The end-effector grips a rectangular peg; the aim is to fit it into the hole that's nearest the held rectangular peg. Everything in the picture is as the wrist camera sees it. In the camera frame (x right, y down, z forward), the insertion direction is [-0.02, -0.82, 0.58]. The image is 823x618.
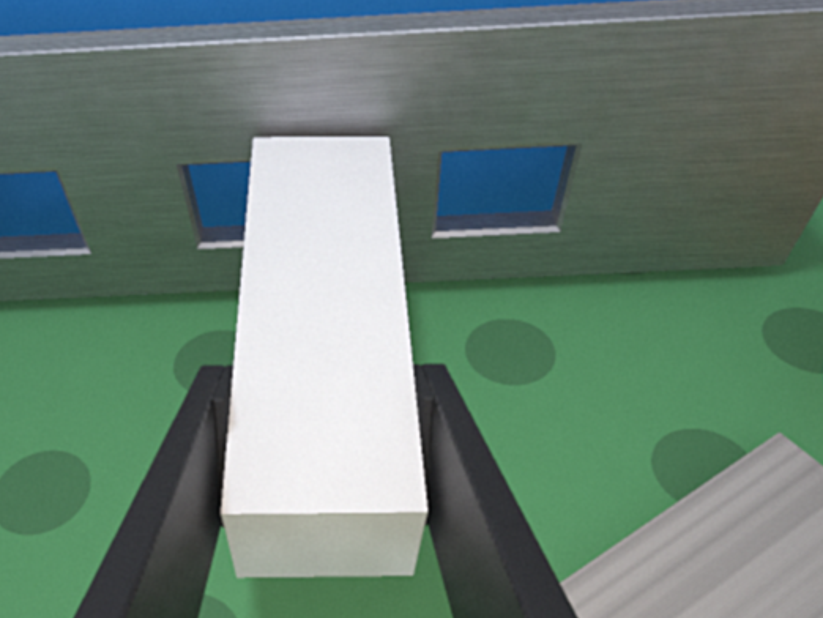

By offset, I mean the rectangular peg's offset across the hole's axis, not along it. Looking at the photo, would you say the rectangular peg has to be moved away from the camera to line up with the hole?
Yes
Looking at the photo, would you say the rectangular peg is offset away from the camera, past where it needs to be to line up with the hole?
No
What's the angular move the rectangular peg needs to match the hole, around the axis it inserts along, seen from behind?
3 degrees counterclockwise
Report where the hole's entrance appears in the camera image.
(253, 205)
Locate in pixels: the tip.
(321, 180)
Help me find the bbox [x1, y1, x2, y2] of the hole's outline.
[181, 161, 319, 245]
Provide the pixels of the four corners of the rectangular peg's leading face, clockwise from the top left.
(253, 137), (388, 137), (382, 218), (261, 219)
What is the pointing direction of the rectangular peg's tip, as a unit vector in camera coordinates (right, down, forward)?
[-0.02, -0.82, 0.58]
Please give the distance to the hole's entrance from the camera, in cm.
19.4 cm
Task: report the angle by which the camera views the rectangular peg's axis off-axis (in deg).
35
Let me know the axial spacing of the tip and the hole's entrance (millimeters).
2
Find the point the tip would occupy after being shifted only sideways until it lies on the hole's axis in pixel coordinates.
(253, 211)
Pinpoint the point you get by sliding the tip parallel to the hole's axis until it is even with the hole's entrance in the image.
(321, 174)
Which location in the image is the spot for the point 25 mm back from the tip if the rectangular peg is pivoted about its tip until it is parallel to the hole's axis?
(322, 248)
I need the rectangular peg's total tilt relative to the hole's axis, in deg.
0
